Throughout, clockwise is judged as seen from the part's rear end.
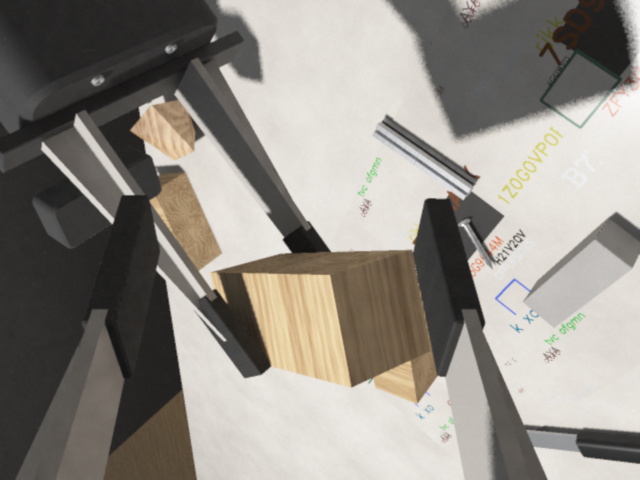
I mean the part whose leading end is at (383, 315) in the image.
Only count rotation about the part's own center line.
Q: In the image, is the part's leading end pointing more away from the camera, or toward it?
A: Toward

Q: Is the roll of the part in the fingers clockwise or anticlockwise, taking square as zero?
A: Anticlockwise
